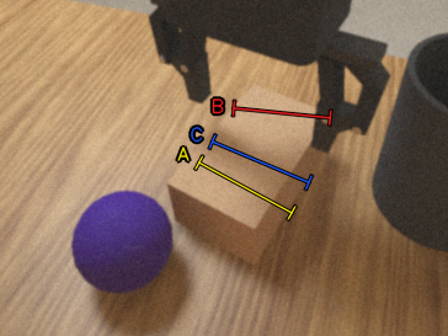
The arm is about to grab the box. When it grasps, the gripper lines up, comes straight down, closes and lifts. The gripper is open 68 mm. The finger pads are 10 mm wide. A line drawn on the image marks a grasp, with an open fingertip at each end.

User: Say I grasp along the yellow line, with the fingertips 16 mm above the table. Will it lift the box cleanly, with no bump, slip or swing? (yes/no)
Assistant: yes
